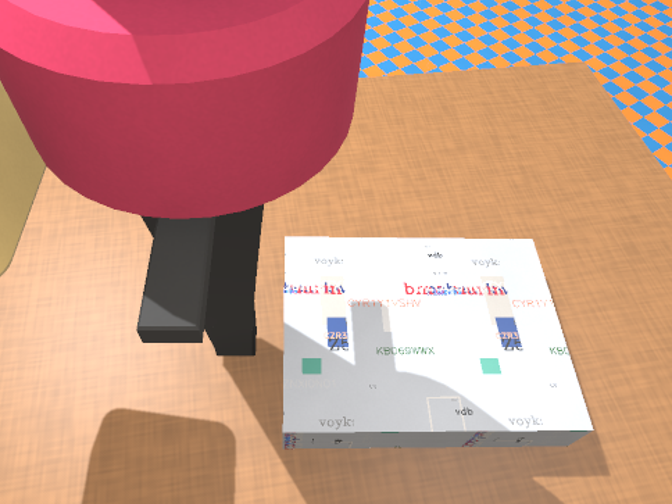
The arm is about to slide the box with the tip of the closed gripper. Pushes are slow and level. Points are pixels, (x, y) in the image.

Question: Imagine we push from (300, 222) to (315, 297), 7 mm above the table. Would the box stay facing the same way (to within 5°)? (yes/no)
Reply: no
